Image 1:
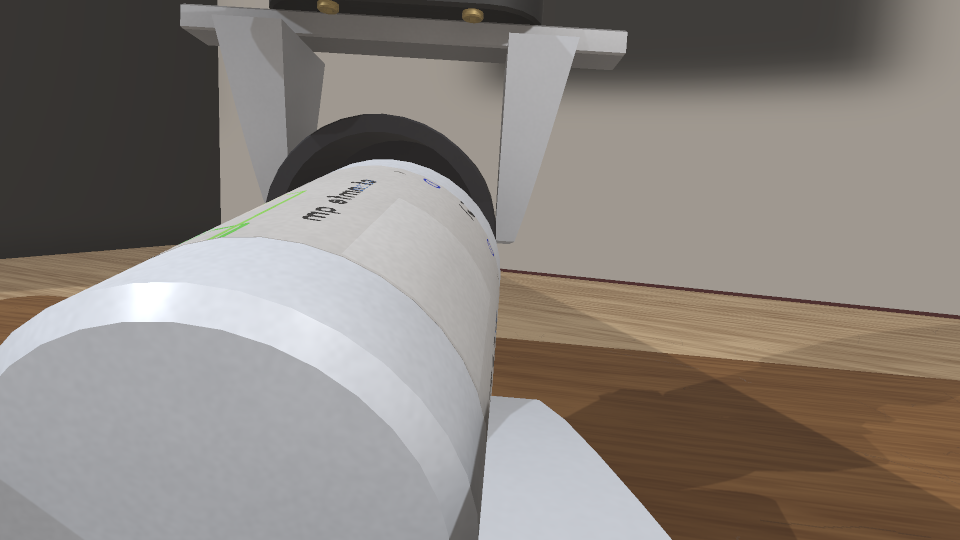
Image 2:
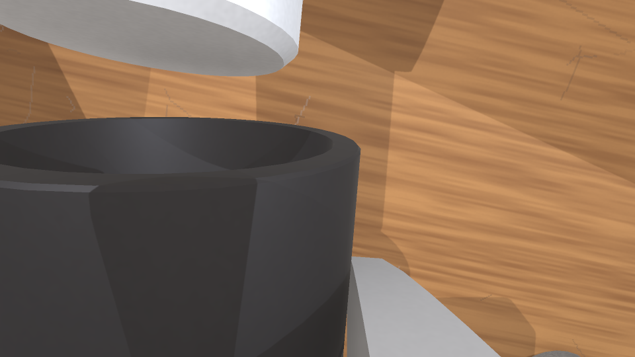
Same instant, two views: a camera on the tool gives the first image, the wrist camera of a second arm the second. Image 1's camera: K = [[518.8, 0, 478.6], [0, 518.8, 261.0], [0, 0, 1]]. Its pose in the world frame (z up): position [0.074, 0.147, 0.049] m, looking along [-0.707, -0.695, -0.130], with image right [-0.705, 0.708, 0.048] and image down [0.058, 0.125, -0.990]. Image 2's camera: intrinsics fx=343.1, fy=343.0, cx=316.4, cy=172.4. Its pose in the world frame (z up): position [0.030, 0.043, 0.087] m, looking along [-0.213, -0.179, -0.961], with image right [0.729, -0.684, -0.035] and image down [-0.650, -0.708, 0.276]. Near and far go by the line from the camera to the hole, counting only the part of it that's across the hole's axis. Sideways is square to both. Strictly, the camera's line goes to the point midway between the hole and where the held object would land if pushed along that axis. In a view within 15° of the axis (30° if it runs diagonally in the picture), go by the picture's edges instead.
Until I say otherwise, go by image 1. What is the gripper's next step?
Swing the grasped can's rear end 3° to the right and 10° toward the top of the picture, pivoting on its leading end. Move the grasped can 5.2 mm to the left and 5.0 mm toward the top of the picture. Then guide it straight in.

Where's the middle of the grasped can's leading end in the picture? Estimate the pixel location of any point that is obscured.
(393,266)

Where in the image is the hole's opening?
(378,234)

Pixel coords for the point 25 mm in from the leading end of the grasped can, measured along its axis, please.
(356,320)

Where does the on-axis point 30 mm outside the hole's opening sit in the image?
(340,254)

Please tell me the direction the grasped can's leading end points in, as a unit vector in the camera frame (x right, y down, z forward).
[0.07, -0.32, 0.94]

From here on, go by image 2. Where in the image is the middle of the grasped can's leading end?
(154,47)

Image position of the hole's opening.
(181,135)

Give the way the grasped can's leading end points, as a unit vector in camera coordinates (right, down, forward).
[-0.10, 0.99, 0.08]

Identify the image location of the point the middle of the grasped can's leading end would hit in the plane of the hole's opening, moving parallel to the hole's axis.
(159,128)

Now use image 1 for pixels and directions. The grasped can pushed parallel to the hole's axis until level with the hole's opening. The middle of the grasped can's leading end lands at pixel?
(403,257)

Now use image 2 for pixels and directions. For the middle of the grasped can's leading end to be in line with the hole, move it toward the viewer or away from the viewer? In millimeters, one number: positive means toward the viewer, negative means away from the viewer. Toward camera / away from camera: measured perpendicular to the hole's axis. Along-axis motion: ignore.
6.6
